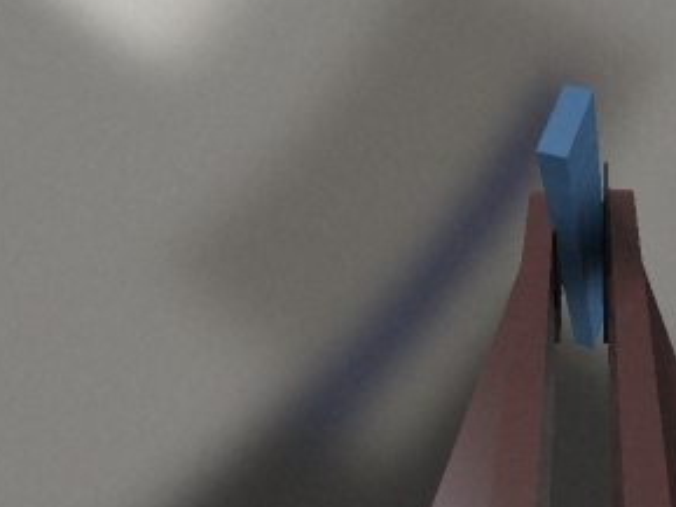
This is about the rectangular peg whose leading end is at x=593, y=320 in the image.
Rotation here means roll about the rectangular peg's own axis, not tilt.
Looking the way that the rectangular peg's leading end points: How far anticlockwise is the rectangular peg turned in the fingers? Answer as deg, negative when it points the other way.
-18

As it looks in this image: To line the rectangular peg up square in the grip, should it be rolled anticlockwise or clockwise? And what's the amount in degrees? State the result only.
18 deg anticlockwise

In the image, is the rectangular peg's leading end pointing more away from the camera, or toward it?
Away
